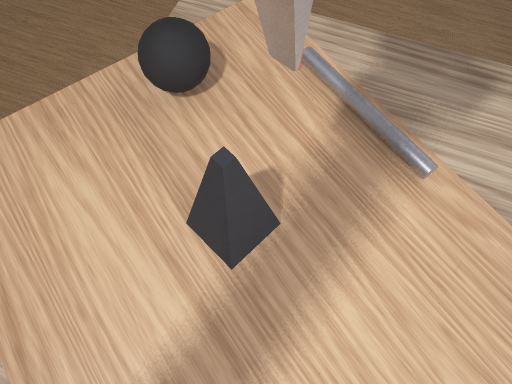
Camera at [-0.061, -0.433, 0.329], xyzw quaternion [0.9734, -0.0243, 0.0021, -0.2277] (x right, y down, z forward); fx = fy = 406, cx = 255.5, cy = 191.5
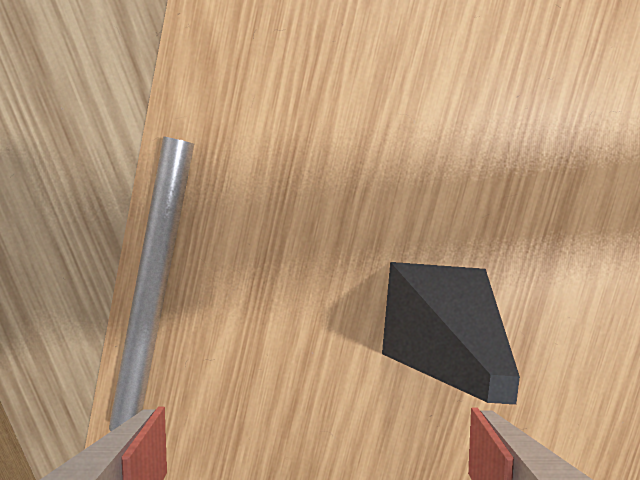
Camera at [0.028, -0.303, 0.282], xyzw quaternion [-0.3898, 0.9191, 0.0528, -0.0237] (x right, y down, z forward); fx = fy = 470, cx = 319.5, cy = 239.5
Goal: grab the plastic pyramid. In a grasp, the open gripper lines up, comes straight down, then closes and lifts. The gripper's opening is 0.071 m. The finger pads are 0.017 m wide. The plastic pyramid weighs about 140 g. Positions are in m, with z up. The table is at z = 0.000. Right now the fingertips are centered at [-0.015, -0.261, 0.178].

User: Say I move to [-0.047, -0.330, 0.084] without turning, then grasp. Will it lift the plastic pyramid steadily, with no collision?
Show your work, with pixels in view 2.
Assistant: Open fingertips: [403, 267] and [569, 268]
Their height above the table: 0.084 m
Way in: clear.
Between the pads: nothing. They close 0.022 m to the side of it.
Answer: No
